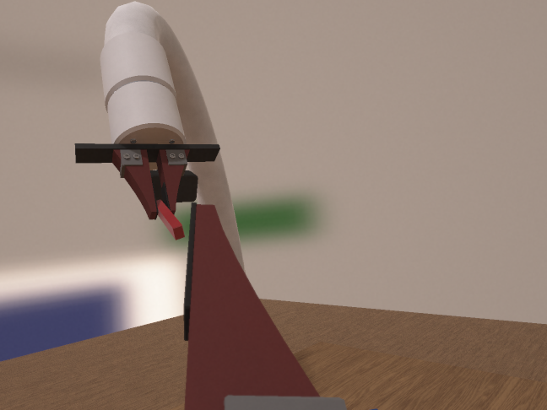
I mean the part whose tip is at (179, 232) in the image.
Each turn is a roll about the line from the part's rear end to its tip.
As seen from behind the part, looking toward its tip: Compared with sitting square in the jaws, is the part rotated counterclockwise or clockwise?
clockwise
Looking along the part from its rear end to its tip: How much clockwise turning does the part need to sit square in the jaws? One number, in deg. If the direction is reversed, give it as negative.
-15
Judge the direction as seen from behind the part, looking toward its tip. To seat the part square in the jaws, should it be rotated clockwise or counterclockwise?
counterclockwise
